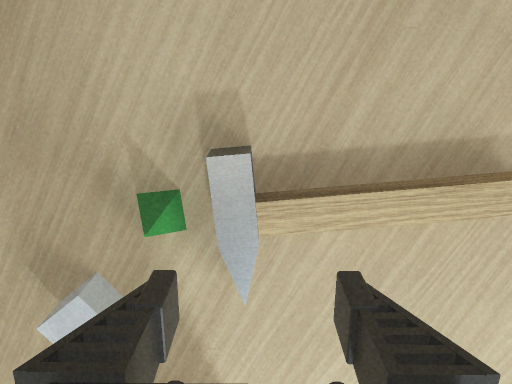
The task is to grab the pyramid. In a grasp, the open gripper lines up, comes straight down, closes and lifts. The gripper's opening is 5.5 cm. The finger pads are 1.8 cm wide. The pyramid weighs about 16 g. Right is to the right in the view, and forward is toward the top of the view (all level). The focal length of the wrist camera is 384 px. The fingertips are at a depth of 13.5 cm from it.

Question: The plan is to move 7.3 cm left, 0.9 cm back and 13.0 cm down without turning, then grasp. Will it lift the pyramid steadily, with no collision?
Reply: No
